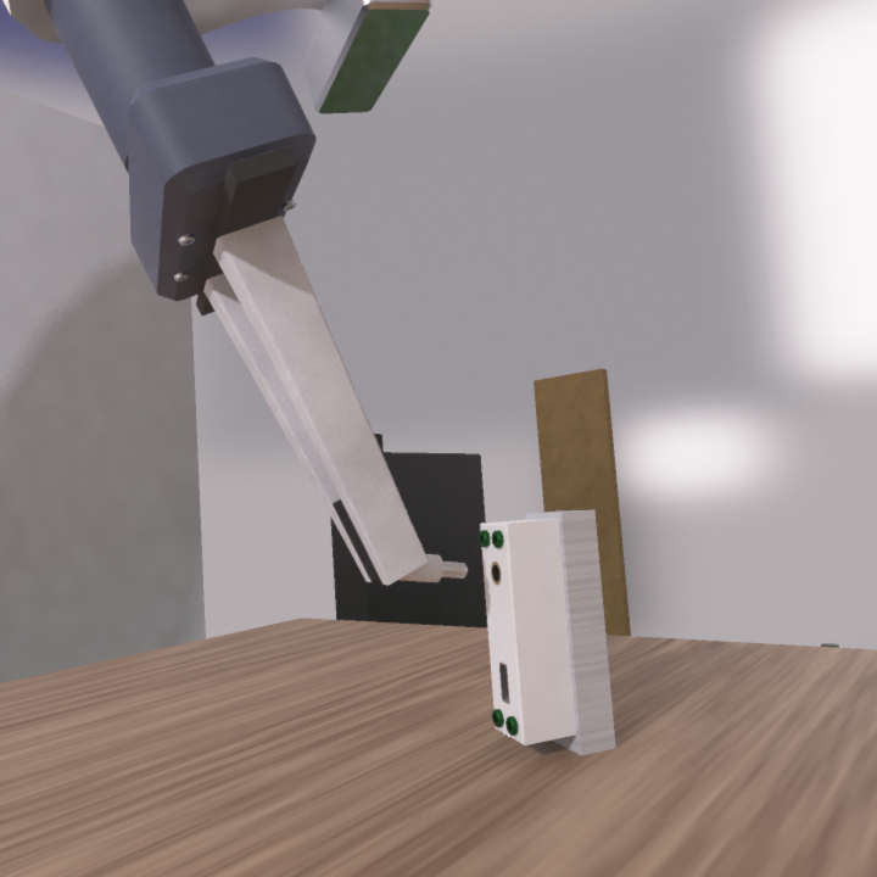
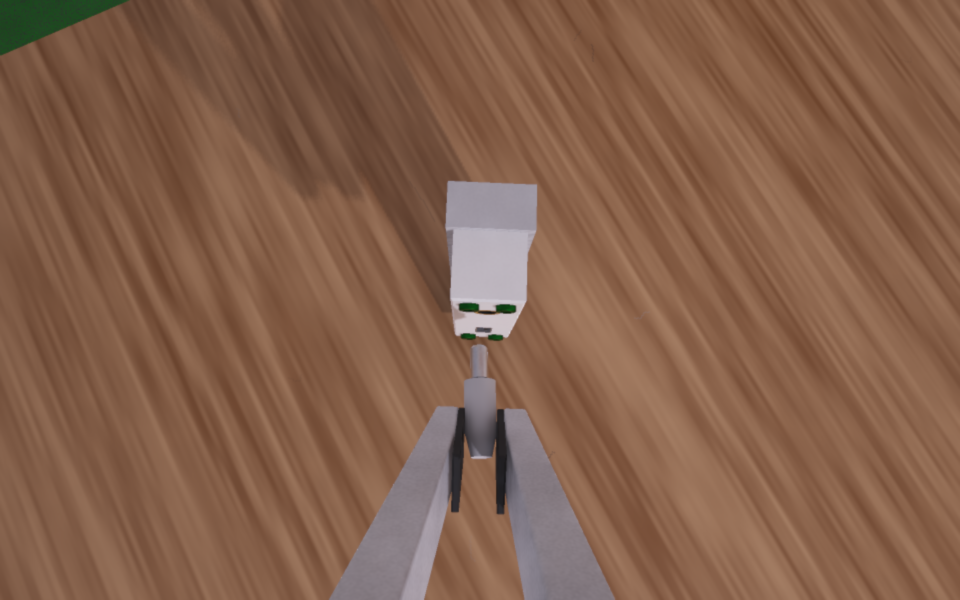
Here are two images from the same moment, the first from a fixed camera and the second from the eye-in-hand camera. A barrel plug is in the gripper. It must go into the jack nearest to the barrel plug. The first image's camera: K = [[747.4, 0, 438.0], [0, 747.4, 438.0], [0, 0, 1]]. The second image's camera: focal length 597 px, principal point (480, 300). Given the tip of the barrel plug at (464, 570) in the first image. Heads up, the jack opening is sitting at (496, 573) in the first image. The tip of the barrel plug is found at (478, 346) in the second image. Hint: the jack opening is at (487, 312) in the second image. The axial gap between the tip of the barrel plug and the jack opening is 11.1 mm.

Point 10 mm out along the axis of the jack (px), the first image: (470, 576)
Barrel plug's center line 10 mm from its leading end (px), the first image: (439, 568)
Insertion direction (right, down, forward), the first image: [0.93, -0.03, 0.37]
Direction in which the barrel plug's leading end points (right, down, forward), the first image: [0.90, 0.14, 0.41]
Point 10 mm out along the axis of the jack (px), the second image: (485, 343)
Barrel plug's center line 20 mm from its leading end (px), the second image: (480, 411)
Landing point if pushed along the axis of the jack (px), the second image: (479, 311)
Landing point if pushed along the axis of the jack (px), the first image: (492, 567)

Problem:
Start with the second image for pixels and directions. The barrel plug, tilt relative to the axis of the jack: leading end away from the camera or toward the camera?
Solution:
Away

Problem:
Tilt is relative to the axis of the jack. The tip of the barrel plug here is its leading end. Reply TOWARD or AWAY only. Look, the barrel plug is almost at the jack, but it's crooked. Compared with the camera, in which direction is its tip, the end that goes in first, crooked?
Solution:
AWAY

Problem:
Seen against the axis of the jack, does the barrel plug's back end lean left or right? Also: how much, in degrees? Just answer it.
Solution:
3° right

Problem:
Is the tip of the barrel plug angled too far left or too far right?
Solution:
Too far left

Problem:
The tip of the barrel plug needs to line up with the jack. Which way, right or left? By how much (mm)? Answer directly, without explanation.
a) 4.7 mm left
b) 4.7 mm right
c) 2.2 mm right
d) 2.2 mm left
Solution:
c

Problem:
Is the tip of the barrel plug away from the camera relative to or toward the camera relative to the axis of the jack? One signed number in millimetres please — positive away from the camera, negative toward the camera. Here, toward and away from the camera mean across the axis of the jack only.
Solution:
-1.9

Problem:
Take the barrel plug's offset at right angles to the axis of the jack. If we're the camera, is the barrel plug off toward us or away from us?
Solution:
toward us
